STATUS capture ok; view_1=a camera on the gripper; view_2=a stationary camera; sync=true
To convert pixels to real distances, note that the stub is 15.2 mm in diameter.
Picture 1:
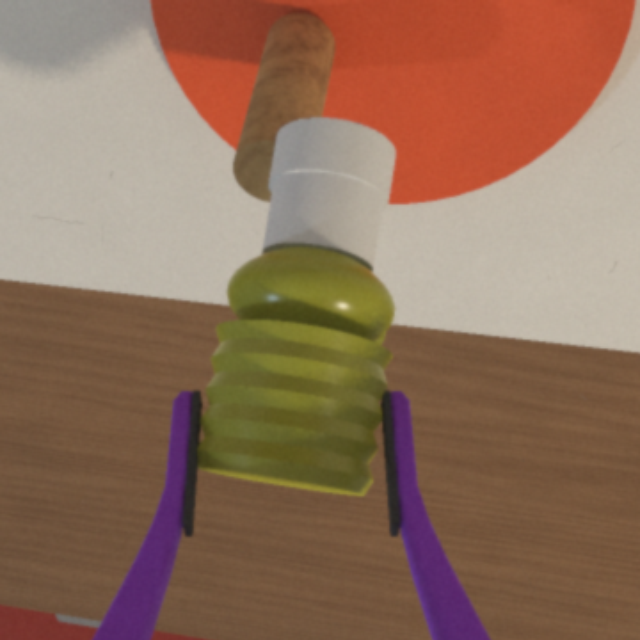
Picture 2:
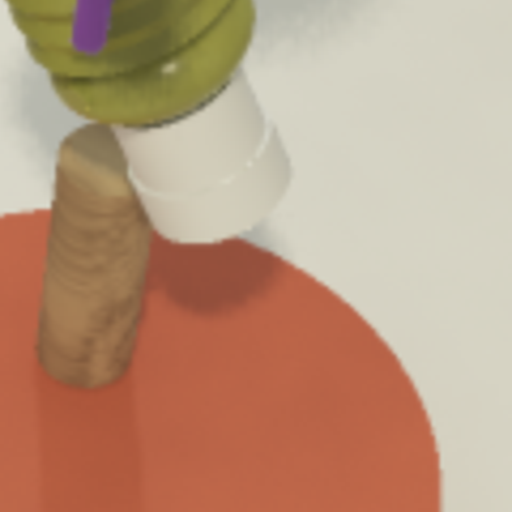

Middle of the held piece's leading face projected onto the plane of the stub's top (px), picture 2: (213, 230)
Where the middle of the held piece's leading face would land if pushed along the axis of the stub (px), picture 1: (341, 116)
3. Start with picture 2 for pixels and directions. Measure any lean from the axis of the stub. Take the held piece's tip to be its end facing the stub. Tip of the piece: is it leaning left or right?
Right.
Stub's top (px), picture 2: (111, 149)
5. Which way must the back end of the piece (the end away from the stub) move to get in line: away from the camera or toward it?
Toward it
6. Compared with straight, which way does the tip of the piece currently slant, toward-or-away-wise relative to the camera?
Toward the camera
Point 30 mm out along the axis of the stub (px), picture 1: (242, 296)
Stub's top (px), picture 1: (269, 179)
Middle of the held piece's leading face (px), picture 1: (336, 145)
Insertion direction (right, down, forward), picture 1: [0.14, -0.83, 0.54]
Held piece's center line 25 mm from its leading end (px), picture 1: (313, 286)
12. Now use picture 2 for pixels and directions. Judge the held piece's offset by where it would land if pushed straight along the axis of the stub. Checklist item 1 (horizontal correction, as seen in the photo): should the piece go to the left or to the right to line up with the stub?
Left
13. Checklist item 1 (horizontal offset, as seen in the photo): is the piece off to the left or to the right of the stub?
Right
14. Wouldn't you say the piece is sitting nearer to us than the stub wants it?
Yes
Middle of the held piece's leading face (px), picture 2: (220, 191)
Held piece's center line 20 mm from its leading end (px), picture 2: (170, 83)
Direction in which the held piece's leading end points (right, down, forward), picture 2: [0.41, 0.65, 0.64]
